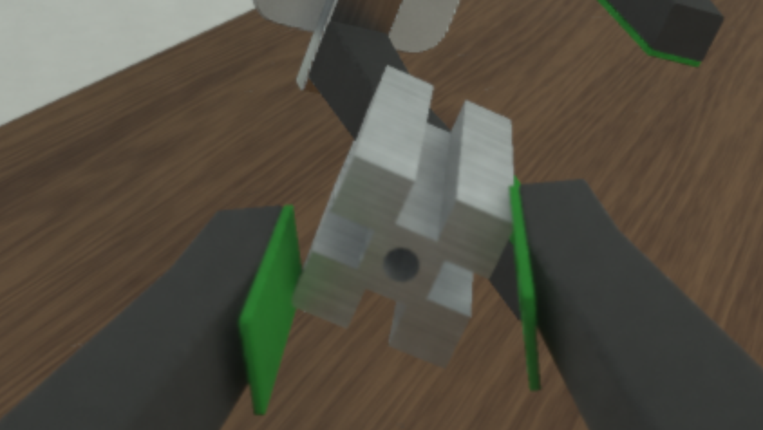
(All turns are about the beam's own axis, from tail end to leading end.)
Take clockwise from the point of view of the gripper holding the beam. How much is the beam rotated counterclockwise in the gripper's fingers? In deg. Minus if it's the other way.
-29

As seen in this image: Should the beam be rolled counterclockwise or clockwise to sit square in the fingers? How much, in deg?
29 degrees counterclockwise

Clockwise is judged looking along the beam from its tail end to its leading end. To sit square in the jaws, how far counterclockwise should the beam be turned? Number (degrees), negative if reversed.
29
